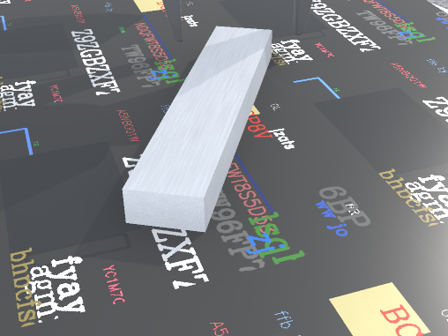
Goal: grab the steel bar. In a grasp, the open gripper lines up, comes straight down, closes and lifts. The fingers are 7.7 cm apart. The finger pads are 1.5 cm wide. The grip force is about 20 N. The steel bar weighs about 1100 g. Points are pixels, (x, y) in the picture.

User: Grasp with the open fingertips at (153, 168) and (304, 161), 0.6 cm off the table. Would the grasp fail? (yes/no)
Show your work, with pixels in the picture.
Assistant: Way in: a finger hits the steel bar at (144, 151).
Answer: yes
